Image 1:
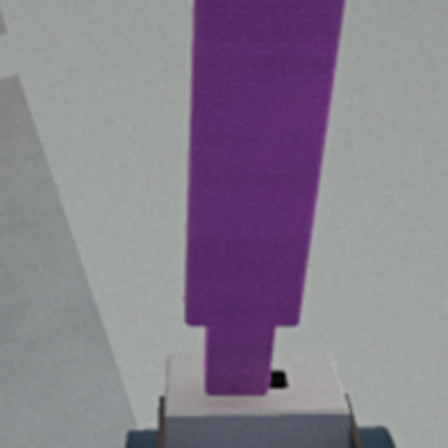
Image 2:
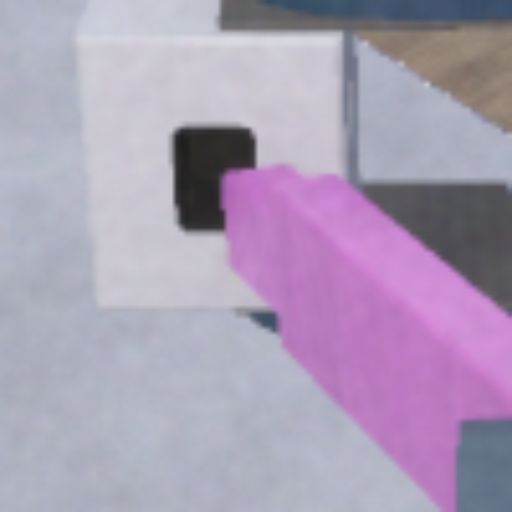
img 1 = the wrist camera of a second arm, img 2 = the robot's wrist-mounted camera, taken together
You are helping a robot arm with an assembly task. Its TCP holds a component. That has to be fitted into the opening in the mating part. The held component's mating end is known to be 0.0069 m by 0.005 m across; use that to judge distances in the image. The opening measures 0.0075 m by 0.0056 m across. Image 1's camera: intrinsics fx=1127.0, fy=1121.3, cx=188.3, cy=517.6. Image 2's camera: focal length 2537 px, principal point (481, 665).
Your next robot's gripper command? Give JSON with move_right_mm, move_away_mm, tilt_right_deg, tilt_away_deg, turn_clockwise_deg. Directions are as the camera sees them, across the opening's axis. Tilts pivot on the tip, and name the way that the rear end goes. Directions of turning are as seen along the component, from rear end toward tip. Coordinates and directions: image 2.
{"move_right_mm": -3.3, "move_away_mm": -1.3, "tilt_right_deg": -22, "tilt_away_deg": 8, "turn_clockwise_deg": 1}
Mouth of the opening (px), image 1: (253, 379)
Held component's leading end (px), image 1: (235, 379)
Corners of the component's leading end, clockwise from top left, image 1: (202, 363), (265, 363), (269, 396), (203, 396)
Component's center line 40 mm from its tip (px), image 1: (265, 26)
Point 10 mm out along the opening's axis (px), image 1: (254, 291)
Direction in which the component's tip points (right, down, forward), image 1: [-0.03, 0.60, 0.80]
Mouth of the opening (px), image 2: (215, 180)
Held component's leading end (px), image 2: (259, 216)
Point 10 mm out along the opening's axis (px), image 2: (202, 237)
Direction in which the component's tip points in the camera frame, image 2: [-0.40, -0.45, 0.80]
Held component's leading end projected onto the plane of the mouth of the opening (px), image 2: (260, 209)
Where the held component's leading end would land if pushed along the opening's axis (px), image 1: (235, 390)

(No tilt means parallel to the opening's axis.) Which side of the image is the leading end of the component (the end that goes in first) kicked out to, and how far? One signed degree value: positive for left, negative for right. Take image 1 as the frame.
3.4°

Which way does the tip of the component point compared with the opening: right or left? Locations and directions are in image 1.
Left
